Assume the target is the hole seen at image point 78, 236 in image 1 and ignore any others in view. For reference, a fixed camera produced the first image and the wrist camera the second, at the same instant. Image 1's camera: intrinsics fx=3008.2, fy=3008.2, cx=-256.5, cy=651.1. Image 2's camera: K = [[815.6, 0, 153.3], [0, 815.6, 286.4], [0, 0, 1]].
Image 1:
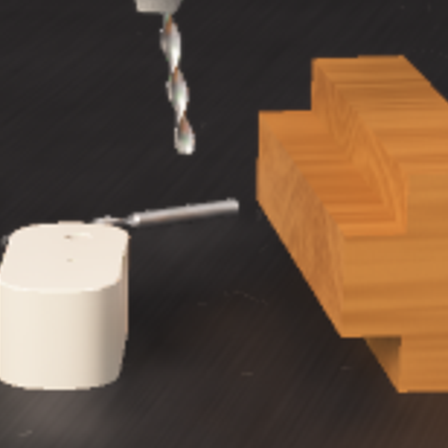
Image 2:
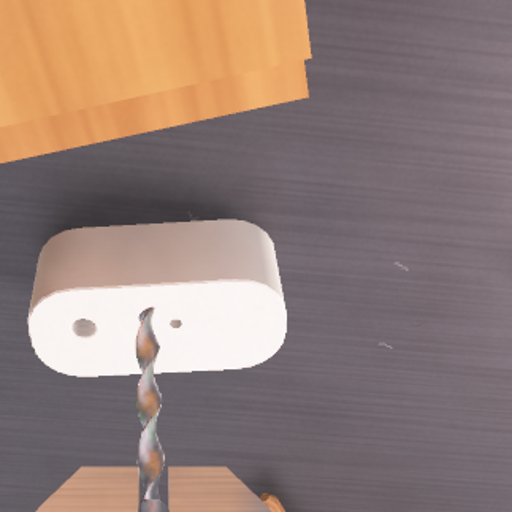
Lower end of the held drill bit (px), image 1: (185, 151)
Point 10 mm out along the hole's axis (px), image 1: (78, 186)
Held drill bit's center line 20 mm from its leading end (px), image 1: (171, 46)
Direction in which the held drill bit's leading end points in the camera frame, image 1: [0.19, 0.91, 0.37]
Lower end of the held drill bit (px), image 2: (146, 313)
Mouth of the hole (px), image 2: (83, 328)
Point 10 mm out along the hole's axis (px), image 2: (79, 366)
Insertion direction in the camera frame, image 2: [0.00, -0.64, 0.77]
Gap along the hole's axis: 20.1 mm
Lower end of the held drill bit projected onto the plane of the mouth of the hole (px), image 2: (147, 235)
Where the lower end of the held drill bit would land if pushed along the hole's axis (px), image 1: (183, 256)
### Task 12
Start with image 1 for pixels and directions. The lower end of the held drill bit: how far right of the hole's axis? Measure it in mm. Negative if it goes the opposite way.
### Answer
20.2
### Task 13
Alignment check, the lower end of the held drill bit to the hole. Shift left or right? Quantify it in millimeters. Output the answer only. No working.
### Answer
Left, 20.2 mm
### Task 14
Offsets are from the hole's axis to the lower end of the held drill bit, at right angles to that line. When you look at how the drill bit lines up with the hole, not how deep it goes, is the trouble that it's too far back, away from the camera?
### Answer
No
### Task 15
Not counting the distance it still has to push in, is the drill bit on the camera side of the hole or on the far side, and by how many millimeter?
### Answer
On the camera side, 14.7 mm.
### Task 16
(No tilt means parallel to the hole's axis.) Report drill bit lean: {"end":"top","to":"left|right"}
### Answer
{"end":"top","to":"left"}
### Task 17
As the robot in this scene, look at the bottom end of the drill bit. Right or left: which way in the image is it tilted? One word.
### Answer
right
